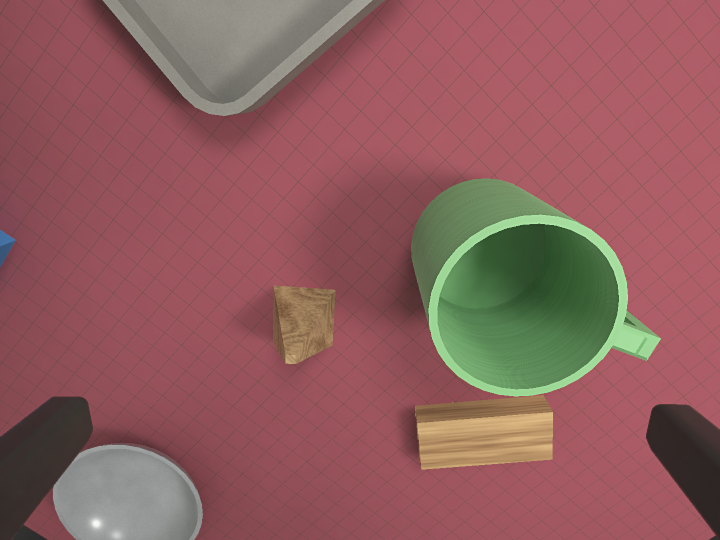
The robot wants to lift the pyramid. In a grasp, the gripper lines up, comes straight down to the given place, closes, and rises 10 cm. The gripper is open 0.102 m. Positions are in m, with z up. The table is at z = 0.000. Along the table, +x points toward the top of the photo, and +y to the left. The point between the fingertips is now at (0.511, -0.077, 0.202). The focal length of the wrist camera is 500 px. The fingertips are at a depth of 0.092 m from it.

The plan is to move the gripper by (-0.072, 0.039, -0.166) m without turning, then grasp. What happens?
It's held firmly, and lifts cleanly.
